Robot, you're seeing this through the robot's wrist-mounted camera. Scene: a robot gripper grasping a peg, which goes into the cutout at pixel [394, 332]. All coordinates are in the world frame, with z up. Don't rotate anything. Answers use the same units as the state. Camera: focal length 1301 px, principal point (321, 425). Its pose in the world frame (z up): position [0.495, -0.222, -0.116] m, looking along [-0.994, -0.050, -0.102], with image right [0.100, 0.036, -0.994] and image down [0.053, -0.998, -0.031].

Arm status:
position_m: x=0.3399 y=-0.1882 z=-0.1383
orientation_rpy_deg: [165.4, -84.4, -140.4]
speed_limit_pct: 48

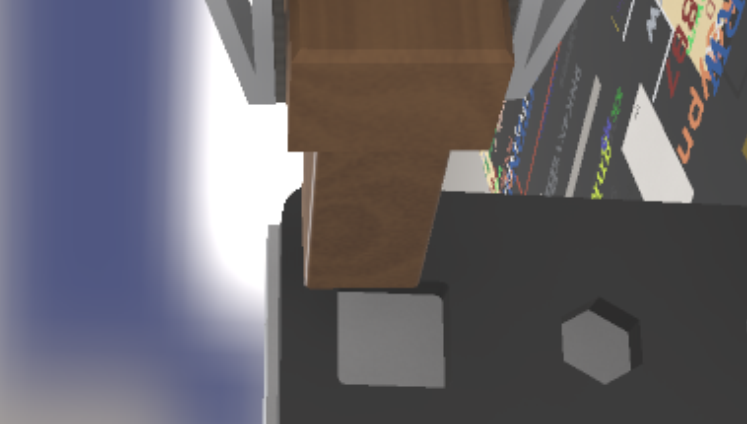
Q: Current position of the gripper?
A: x=0.3399 y=-0.1882 z=-0.1383
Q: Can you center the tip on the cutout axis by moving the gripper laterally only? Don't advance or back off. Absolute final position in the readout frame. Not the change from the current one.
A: x=0.3441 y=-0.1998 z=-0.1441
